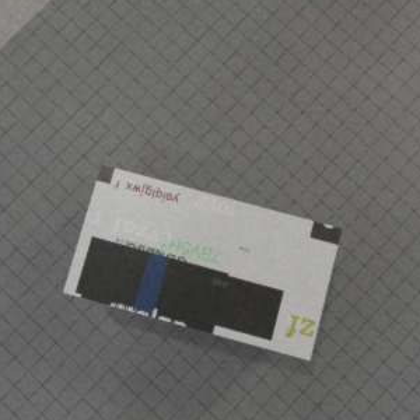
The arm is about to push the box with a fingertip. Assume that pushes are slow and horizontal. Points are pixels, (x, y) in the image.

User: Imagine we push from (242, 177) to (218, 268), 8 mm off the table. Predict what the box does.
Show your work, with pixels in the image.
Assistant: In the image, it goes mostly down.
The center of mass is at (204, 261).
The push's line passes right of the center of mass.
Pushing down, right of the center of mass, turns it clockwise.
Answer: It slides, and turns clockwise by about 20° (seen from above).
